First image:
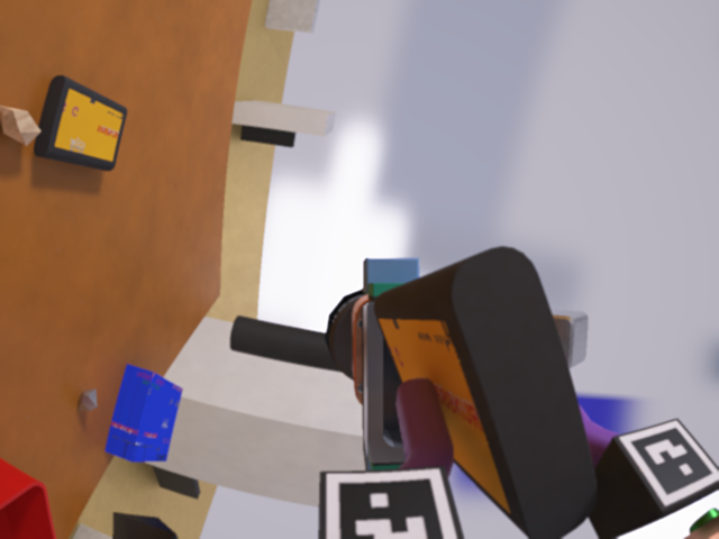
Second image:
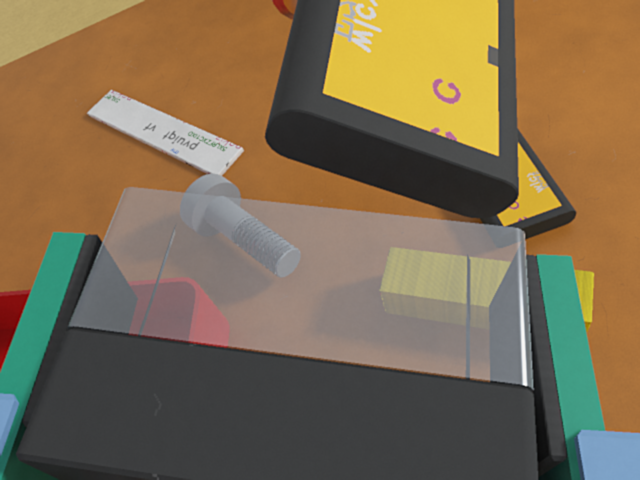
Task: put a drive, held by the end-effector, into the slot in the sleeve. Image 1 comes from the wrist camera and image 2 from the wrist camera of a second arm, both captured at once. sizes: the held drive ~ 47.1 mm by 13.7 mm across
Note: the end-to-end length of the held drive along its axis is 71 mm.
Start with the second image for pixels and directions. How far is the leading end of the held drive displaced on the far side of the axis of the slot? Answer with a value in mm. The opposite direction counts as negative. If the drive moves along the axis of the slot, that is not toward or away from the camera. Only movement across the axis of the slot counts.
-1.5

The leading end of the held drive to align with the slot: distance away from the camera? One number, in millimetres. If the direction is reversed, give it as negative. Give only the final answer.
1.5

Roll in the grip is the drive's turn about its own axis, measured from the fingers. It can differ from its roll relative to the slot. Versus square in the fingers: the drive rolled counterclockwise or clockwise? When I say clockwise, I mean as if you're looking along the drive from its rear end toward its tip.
Counterclockwise

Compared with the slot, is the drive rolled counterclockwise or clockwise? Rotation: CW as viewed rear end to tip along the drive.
Counterclockwise

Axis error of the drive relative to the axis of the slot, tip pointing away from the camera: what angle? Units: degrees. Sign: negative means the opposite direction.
3
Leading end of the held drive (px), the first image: (416, 360)
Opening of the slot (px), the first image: (403, 384)
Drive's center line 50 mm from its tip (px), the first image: (480, 388)
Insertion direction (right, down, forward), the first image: [-0.05, 0.11, 0.99]
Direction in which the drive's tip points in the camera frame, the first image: [-0.11, 0.11, 0.99]
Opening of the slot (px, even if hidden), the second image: (319, 253)
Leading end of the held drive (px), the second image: (394, 170)
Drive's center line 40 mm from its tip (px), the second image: (409, 16)
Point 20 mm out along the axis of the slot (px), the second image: (335, 160)
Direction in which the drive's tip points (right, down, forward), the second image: [-0.14, 0.87, -0.48]
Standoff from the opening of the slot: 18.2 mm
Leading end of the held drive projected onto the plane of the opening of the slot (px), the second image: (385, 257)
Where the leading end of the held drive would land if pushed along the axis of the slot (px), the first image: (406, 354)
